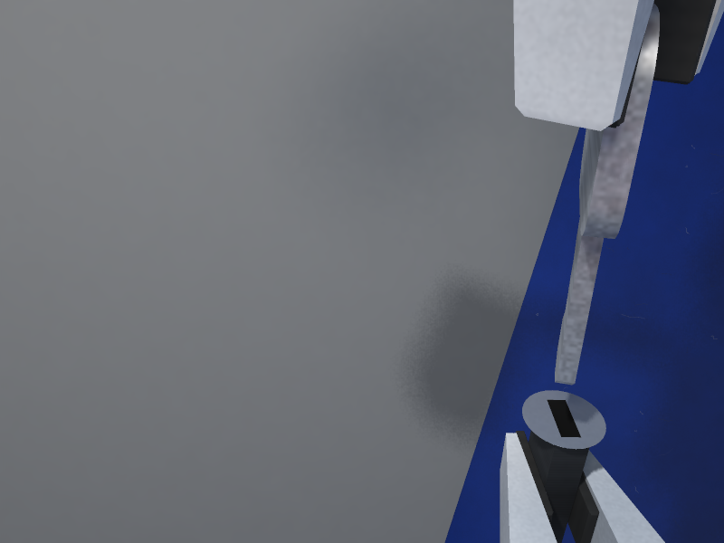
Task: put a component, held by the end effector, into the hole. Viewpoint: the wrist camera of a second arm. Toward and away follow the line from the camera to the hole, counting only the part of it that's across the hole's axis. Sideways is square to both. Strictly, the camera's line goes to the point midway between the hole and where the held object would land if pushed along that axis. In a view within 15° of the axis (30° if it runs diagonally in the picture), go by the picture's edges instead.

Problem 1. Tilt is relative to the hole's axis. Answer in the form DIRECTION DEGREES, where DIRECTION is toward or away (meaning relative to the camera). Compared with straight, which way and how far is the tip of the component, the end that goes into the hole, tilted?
away 2
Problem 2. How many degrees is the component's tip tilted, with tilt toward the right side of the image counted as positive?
2°
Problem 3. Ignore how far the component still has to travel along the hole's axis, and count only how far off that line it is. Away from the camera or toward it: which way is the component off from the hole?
toward
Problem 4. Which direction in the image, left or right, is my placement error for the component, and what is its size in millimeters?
Left, 2 mm
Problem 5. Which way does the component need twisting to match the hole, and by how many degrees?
Counterclockwise, 17°
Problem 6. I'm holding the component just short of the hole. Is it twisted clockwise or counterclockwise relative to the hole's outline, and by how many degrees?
Clockwise, 17 degrees.
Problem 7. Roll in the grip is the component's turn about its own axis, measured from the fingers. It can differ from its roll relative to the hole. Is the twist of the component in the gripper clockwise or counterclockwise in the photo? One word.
counterclockwise
